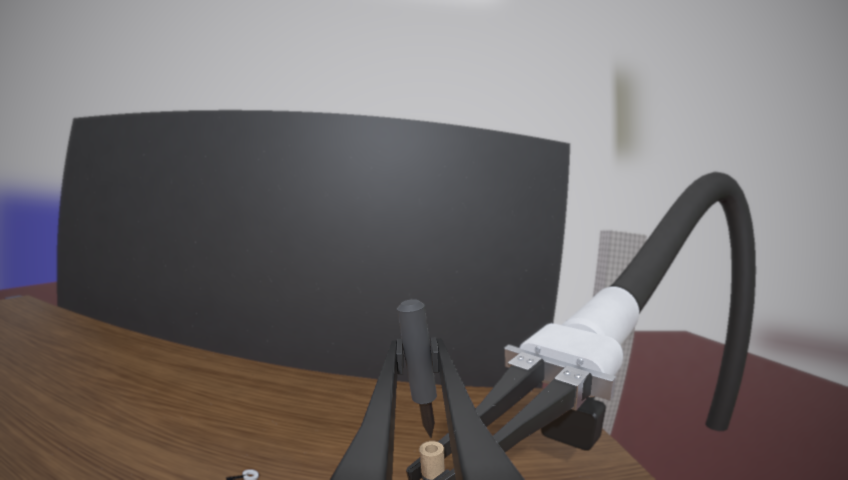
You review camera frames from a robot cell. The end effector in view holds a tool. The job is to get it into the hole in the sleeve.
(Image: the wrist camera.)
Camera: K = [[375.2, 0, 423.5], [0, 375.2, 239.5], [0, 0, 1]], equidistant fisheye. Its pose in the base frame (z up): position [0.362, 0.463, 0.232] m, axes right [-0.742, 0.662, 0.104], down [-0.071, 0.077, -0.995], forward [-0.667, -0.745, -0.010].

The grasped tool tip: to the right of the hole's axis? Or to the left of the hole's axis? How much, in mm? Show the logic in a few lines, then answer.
Tip at [430, 437], hole at [431, 448]
Gap along the axis ≈ 8.6 mm
Pushed straight in, it lands at [431, 450]
Its miss has a component of 0.1 px right
Scale that way ≈ 2.07 px/mm
Offset = 0.1 / 2.07 = 0.0 mm
Final answer: 0.0 mm
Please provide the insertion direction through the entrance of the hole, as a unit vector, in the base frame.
[-0.22, 0.00, -0.98]
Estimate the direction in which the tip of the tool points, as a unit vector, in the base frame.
[-0.27, 0.05, -0.96]
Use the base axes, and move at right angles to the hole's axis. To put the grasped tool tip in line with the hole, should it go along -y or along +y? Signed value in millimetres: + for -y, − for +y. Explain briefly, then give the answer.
Move right ≈ -0.1 mm, along [-0.75, 0.64, 0.17]
Move to the far side ≈ 1.7 mm, along [-0.63, -0.76, 0.14]
y: -0.1 × 0.64 + 1.7 × -0.76 = -1.4 mm
Final answer: 1.4
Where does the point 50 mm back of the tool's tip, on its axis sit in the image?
[416, 345]
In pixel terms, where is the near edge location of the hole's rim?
[431, 452]
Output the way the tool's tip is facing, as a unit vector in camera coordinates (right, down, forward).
[0.13, 0.98, 0.15]
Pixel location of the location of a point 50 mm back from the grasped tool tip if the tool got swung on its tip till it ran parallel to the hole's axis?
[424, 344]
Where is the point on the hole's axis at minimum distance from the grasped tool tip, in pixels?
[430, 435]
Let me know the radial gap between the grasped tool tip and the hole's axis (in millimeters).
1.7 mm
